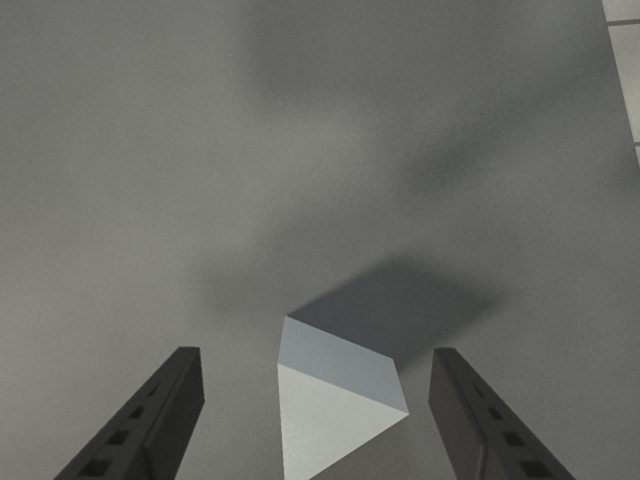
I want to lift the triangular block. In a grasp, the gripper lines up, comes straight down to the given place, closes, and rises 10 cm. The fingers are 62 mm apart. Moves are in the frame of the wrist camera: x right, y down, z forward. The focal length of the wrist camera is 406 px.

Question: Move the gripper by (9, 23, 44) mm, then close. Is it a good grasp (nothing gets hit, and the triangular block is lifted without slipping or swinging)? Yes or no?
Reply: Yes
